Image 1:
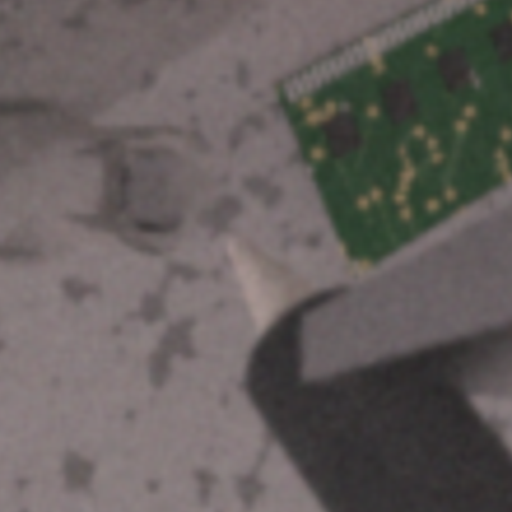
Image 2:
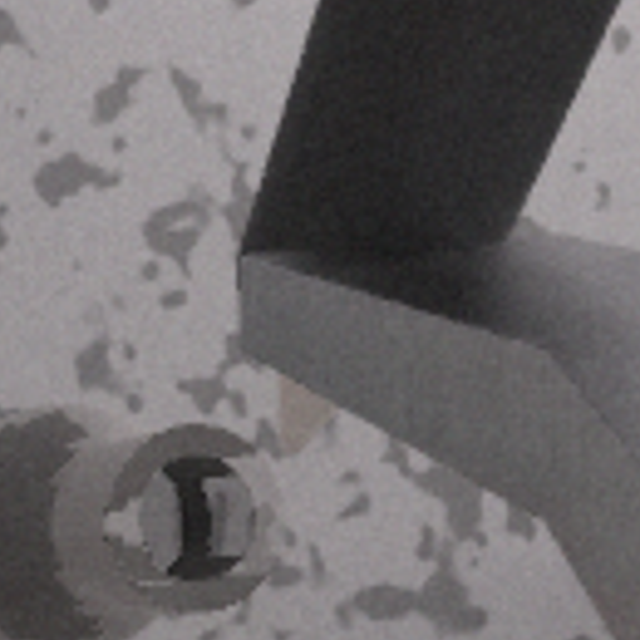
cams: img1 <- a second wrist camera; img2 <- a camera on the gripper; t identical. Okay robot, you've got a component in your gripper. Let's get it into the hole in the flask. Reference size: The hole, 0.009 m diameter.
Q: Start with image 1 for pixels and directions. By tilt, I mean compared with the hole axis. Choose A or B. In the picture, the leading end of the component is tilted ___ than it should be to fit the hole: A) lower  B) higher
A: B
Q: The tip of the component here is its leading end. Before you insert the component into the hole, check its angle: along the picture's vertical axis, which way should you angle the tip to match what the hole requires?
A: Down
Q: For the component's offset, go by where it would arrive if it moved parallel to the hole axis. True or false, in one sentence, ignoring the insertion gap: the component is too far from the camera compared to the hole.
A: False, it is not too far from the camera.
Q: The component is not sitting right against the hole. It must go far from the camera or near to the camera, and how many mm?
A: Far from the camera, by 1.1 mm.
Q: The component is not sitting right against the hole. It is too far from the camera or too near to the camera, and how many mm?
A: Too near to the camera, by 1.1 mm.
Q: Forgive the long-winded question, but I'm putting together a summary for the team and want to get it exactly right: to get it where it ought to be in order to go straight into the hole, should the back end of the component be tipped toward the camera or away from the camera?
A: Toward
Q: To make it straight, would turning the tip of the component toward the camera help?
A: No
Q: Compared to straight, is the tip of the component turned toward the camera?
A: Yes
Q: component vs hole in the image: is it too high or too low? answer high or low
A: low
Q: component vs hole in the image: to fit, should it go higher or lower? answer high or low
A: high
